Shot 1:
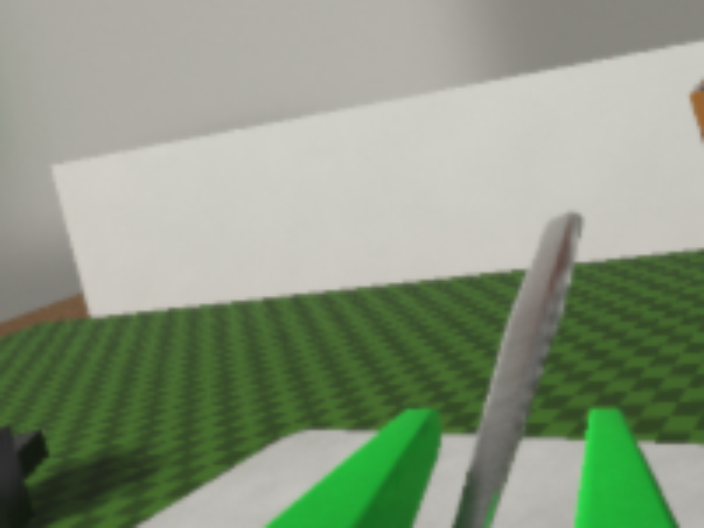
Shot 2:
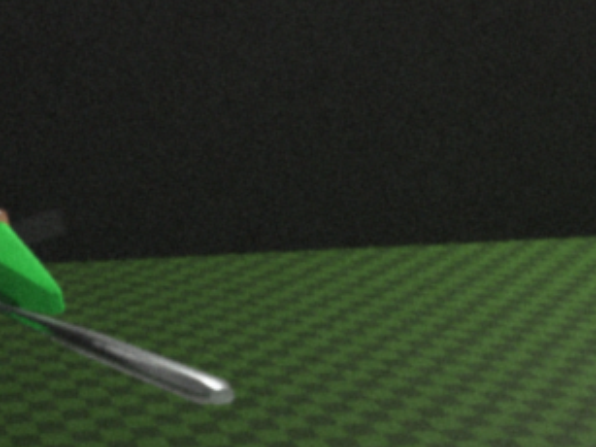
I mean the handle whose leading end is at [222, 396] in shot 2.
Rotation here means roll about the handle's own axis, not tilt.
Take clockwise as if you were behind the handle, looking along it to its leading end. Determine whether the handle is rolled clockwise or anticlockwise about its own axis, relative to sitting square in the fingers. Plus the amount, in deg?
Anticlockwise, 23 degrees
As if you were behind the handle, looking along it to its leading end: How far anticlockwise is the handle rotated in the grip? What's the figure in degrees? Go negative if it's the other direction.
+23
